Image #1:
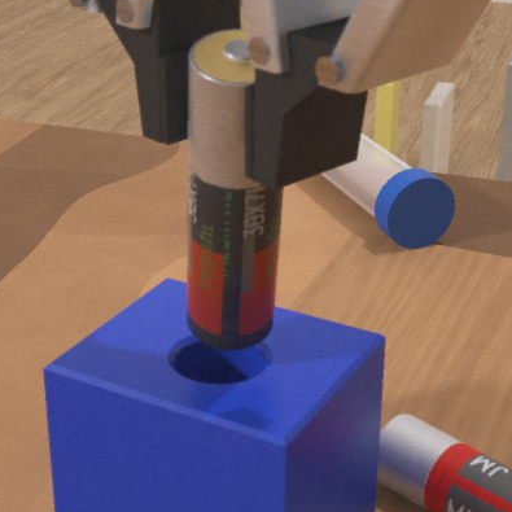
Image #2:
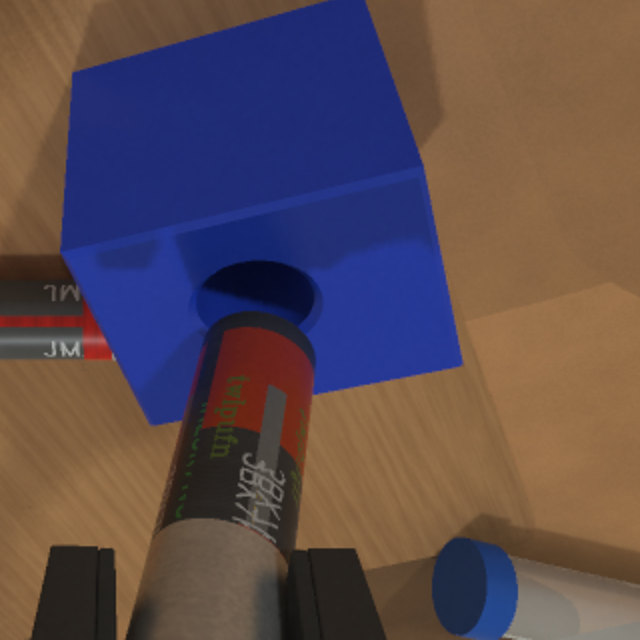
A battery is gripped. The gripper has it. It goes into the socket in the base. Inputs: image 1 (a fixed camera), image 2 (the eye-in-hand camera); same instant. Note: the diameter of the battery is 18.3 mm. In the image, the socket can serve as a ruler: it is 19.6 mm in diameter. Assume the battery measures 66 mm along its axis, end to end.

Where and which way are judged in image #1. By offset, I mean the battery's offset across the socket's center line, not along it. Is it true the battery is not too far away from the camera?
No
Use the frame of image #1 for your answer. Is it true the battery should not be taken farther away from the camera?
Yes
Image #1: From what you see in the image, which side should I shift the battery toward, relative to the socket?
The left
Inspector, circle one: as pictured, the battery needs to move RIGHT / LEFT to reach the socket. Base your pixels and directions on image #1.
Left
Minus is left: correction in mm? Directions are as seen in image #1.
-2 mm
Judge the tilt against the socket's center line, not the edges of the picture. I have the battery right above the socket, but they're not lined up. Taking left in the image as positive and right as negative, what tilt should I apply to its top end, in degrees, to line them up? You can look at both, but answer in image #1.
2°
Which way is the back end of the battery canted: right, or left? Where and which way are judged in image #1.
It's canted right.
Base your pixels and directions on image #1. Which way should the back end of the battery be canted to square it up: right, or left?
It should be canted left.
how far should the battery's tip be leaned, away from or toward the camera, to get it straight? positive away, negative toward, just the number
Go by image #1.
-16°
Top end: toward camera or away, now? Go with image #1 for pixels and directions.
toward
